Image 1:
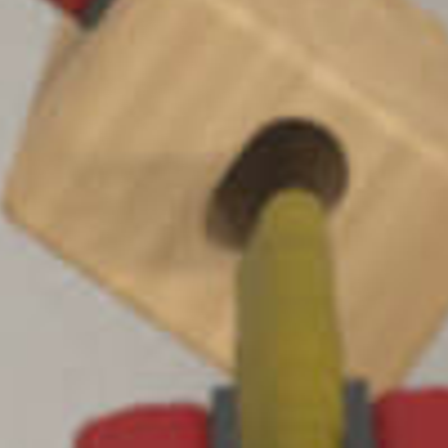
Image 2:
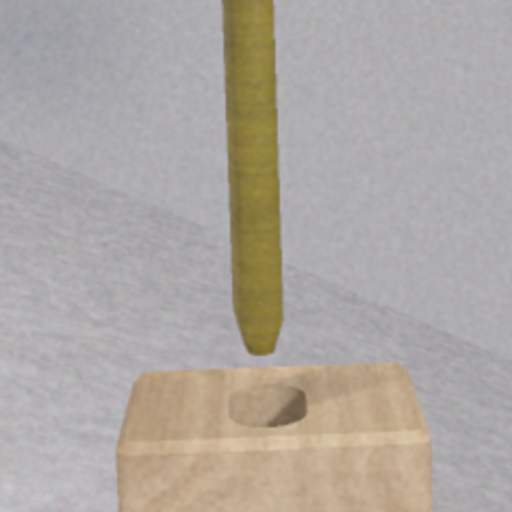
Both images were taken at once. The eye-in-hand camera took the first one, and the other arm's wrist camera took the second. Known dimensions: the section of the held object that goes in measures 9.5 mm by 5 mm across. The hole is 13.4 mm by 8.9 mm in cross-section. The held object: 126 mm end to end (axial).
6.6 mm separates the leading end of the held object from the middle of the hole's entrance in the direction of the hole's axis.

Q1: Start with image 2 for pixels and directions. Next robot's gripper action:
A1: Roll the held object 10° clockwise, as seen from its back end. Then guide it straight in.
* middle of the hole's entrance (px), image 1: (276, 197)
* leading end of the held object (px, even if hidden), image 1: (280, 237)
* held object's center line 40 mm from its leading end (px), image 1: (291, 434)
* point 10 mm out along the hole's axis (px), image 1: (278, 235)
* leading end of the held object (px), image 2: (259, 347)
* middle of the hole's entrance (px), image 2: (267, 404)
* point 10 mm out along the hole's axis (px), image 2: (265, 320)
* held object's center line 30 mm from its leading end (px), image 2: (250, 88)
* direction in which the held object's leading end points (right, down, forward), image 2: [0.03, 0.99, 0.12]
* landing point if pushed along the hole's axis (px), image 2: (260, 402)
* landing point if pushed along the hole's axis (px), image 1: (279, 212)
